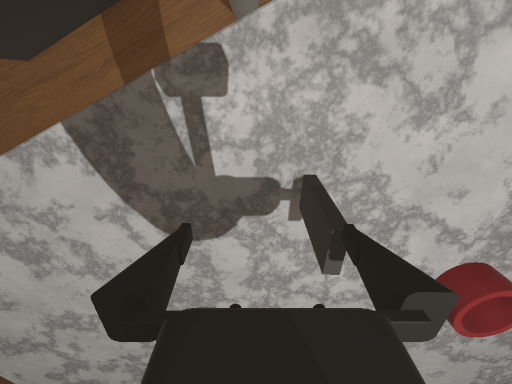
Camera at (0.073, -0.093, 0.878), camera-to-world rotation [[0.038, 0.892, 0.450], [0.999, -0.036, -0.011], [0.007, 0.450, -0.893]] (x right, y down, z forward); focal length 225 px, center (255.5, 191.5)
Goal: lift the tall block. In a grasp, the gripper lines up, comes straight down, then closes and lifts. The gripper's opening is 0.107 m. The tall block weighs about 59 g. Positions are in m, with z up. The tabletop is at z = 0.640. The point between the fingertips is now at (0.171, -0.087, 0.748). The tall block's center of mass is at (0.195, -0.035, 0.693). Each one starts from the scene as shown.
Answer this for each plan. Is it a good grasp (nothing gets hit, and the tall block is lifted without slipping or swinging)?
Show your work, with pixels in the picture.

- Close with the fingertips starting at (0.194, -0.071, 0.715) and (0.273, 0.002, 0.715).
Open fingertips: (284, 230) and (353, 289)
Their height above the table: 0.075 m
Way in: clear.
The fingers overlap it by 0.031 m from their tips.
They only catch its edge, so the first finger pushes it aside.
Answer: No

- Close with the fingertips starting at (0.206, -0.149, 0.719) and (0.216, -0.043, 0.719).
Open fingertips: (197, 246) and (314, 251)
Their height above the table: 0.079 m
Way in: a finger hits the tall block at (332, 268).
Answer: No

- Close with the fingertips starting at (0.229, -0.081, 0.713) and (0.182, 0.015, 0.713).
Open fingertips: (272, 257) and (382, 213)
Their height above the table: 0.073 m
Way in: clear.
The fingers overlap it by 0.034 m from their tips.
Width at the pads: 0.022 m
Once gripped, the pads press on it head-on.
Weight: about 59 g
Center of mass: (318, 216), 0.011 m horizontally from the middle of where it's gripped
The pads can hold that.
Answer: Yes

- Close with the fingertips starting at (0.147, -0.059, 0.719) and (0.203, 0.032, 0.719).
Open fingertips: (301, 183) and (401, 236)
Their height above the table: 0.079 m
Way in: clear.
The fingers overlap it by 0.026 m from their tips.
They only catch its edge, so the first finger pushes it aside.
Answer: No

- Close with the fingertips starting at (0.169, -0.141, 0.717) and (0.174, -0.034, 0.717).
Open fingertips: (201, 208) and (329, 209)
Their height above the table: 0.077 m
Way in: a finger hits the tall block at (340, 238).
Answer: No

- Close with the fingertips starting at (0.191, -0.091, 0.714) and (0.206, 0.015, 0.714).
Open fingertips: (261, 226) and (377, 236)
Their height above the table: 0.074 m
Way in: clear.
The fingers overlap it by 0.032 m from their tips.
Width at the pads: 0.014 m
Once gripped, the pads press on it head-on.
Weight: about 59 g
Center of mass: (318, 216), 0.003 m horizontally from the middle of where it's gripped
The pads can hold that.
Answer: Yes
